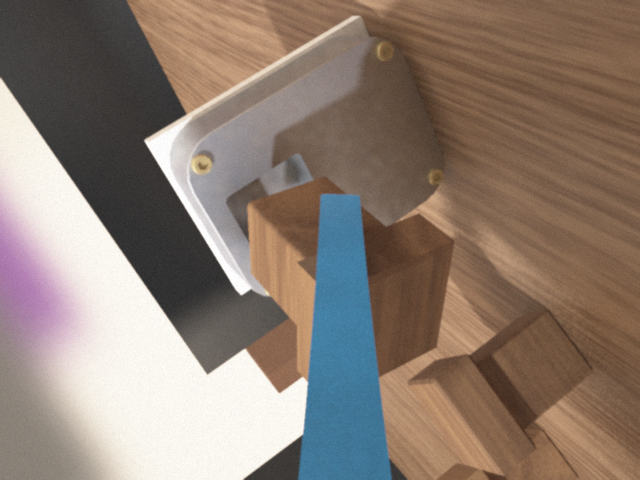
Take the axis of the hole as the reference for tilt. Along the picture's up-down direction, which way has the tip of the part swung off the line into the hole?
Upward
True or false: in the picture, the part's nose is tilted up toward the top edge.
True
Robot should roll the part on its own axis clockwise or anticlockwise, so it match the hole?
anticlockwise
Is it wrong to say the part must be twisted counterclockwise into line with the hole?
No
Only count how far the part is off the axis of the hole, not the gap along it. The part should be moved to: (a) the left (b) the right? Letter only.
b
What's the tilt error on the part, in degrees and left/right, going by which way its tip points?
10° left
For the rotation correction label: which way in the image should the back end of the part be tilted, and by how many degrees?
Left, 10°
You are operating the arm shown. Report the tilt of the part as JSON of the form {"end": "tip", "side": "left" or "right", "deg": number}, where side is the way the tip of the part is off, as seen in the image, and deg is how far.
{"end": "tip", "side": "left", "deg": 10}
